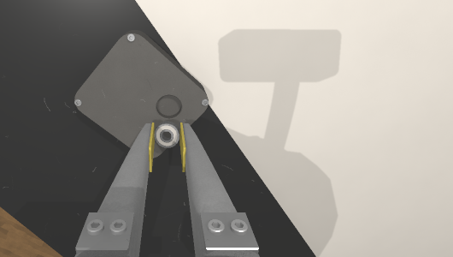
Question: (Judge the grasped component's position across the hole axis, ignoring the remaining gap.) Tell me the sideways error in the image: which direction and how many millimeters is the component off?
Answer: Left, 1.4 mm
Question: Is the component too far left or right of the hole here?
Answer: left
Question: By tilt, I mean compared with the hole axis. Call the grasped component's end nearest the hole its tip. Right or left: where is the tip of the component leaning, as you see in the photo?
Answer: right
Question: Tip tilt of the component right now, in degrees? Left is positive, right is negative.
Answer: -9°
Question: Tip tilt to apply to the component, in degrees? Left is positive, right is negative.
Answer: +9°
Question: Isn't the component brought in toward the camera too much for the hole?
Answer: No
